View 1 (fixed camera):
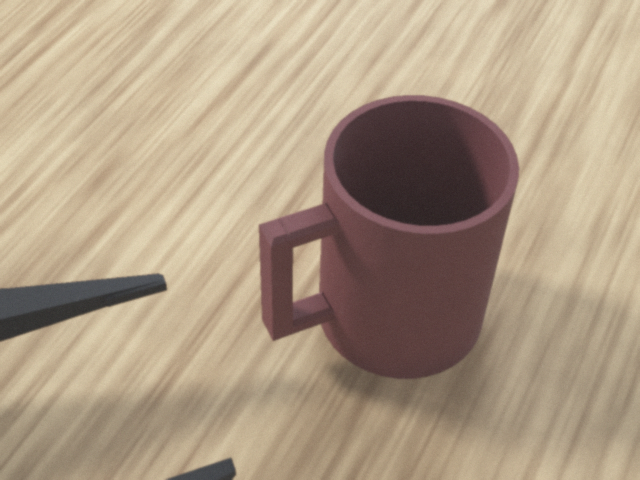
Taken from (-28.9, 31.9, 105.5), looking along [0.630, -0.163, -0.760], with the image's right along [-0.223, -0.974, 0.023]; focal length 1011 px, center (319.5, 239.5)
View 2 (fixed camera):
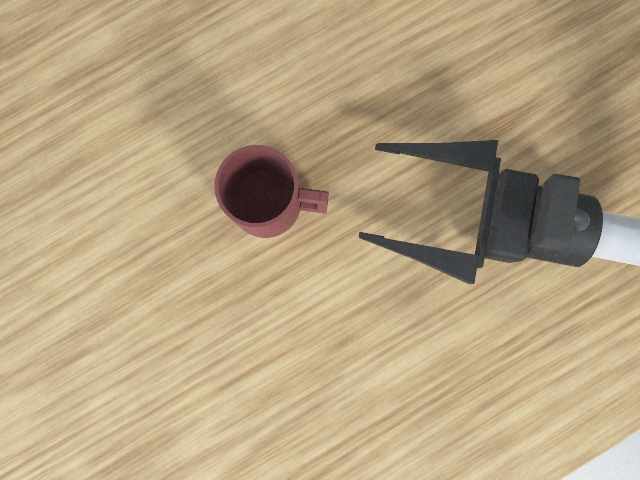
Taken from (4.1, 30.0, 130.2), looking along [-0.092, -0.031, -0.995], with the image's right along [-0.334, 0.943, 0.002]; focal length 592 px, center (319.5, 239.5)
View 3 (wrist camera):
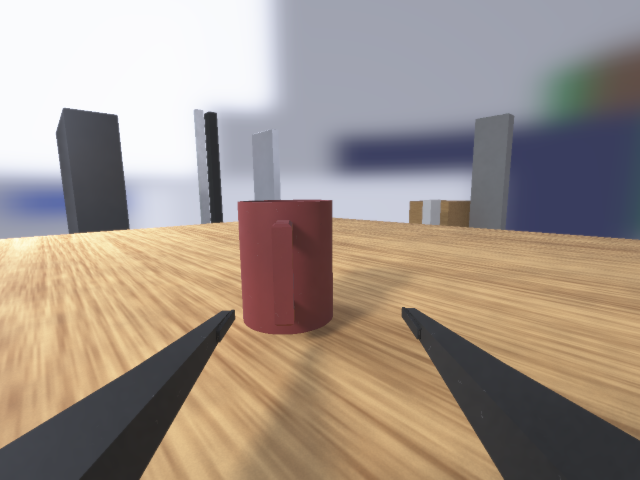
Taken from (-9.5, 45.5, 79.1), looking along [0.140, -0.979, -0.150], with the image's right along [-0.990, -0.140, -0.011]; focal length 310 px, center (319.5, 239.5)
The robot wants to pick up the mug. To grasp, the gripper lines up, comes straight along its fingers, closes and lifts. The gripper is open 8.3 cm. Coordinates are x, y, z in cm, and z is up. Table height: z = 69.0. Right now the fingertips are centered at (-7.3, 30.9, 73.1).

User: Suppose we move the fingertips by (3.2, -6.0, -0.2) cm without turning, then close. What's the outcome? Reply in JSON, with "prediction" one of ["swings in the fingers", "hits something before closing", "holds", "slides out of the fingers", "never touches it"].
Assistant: {"prediction": "holds"}
